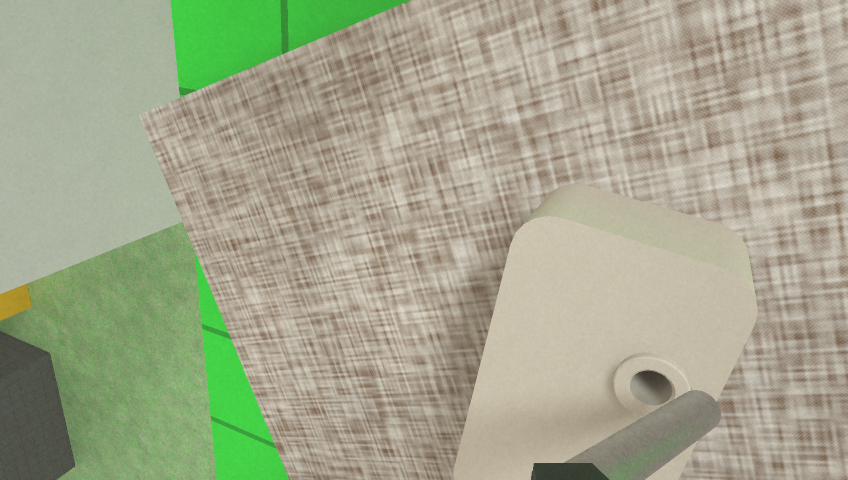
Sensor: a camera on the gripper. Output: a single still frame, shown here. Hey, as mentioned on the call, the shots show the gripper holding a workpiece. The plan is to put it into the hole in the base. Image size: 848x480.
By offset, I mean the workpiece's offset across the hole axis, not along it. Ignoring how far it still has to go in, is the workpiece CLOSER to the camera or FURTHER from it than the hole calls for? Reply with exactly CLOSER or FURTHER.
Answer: CLOSER
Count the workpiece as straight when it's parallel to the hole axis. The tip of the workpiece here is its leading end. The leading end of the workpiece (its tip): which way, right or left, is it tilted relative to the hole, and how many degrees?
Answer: Right, 21°
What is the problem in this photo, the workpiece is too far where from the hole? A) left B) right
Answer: B
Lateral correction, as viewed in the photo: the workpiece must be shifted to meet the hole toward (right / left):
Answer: Left
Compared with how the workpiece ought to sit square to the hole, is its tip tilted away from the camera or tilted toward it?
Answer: Away from the camera
